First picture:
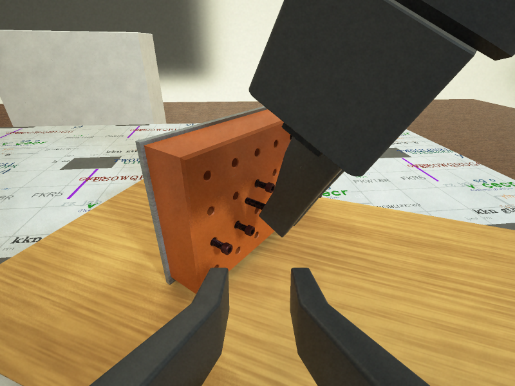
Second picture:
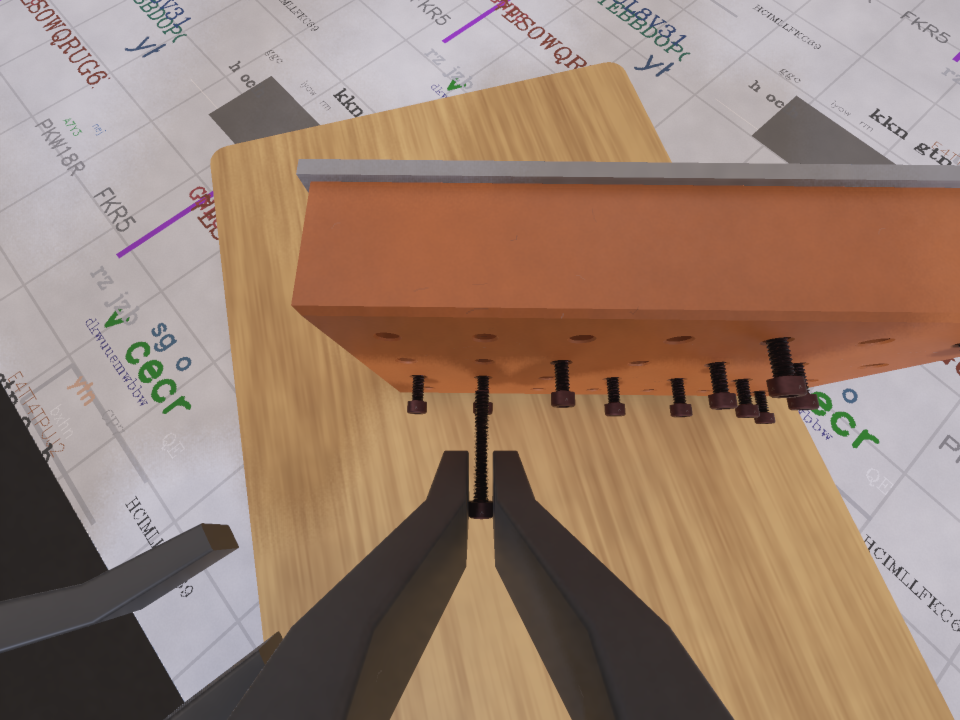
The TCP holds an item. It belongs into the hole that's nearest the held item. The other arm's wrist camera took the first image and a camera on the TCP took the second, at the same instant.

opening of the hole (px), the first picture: [236, 196]
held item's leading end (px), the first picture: [246, 200]
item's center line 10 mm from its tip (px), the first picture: [257, 204]
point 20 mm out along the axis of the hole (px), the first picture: [258, 204]
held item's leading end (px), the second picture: [482, 391]
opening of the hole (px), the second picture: [483, 361]
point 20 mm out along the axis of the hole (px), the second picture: [483, 422]
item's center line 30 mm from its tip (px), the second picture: [481, 487]
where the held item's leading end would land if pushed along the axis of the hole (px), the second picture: [482, 361]
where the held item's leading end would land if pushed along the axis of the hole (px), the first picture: [236, 196]
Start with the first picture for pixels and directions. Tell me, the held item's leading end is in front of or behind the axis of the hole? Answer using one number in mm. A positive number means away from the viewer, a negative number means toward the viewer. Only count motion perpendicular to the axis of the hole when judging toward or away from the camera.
0
